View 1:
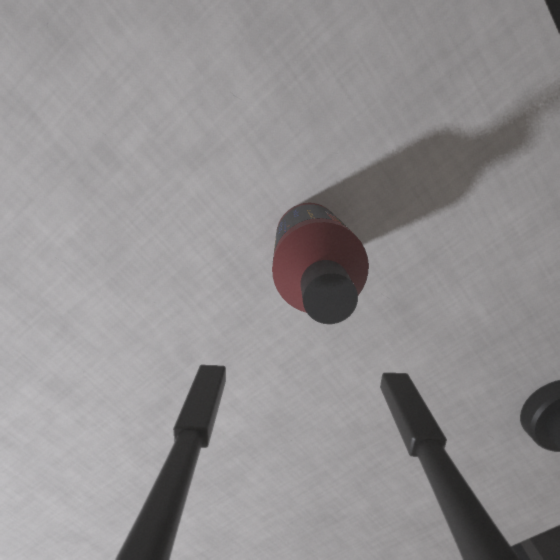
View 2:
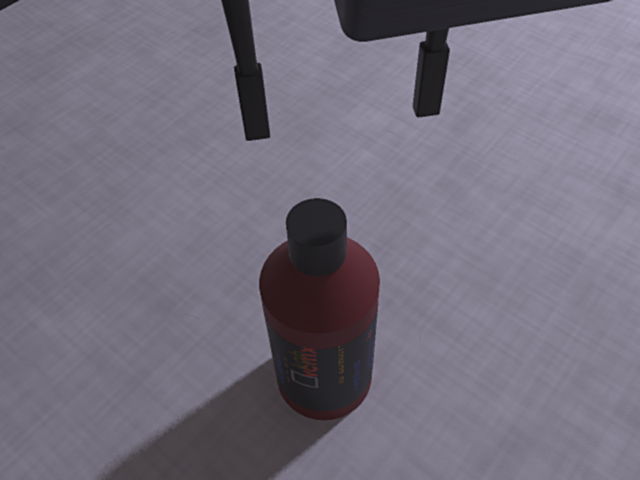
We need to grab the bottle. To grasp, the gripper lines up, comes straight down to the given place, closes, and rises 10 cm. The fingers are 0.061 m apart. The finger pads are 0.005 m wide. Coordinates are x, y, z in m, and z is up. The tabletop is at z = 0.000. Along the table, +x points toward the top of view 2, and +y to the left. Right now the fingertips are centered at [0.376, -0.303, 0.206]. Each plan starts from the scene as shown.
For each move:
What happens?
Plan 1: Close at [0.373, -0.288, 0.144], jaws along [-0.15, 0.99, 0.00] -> It slips out as the fingers close.
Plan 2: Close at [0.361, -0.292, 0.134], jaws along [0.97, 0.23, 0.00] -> It's held firmly, and lifts cleanly.
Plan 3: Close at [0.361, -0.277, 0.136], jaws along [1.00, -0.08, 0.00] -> It slips out as the fingers close.
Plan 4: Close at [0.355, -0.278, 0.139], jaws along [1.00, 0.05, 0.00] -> It slips out as the fingers close.
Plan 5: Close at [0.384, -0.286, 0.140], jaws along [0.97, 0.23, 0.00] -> A finger hits the bottle on the way in.
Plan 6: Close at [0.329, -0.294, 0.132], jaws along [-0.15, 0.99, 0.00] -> The fingers miss it, and close on air.
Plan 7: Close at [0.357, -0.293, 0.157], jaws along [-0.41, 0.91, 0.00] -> It's held firmly, and lifts cleanly.
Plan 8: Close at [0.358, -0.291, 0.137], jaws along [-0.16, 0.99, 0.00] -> It's held firmly, and lifts cleanly.
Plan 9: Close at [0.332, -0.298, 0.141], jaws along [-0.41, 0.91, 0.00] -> The fingers miss it, and close on air.
